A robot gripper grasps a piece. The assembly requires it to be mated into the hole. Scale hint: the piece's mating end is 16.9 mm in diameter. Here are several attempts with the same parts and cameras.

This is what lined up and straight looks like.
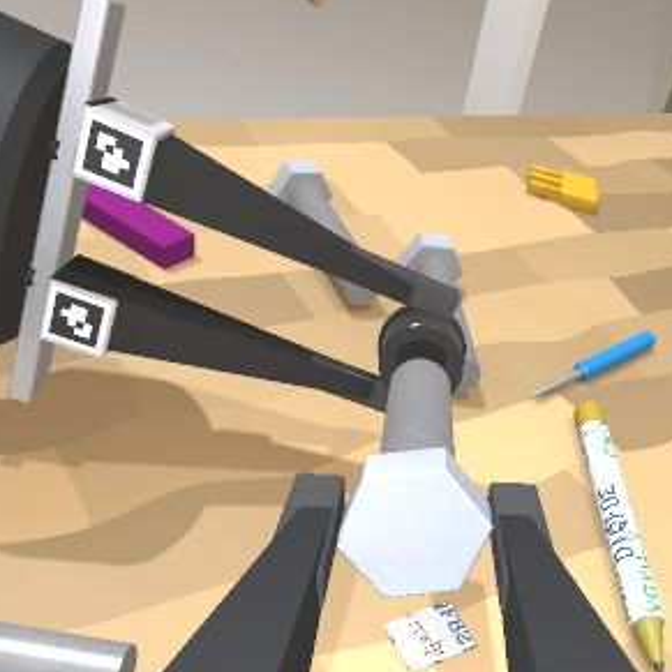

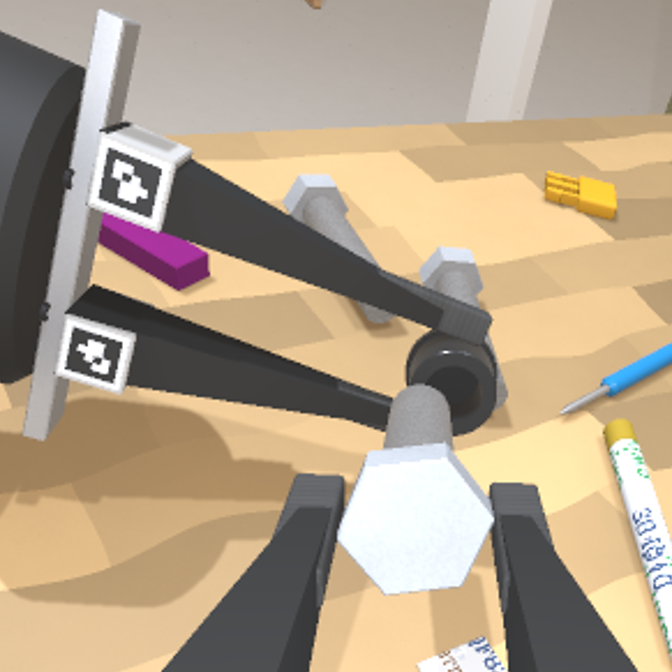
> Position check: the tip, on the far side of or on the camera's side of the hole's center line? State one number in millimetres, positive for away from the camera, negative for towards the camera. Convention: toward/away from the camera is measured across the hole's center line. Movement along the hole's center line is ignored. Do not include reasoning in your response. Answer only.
3.4
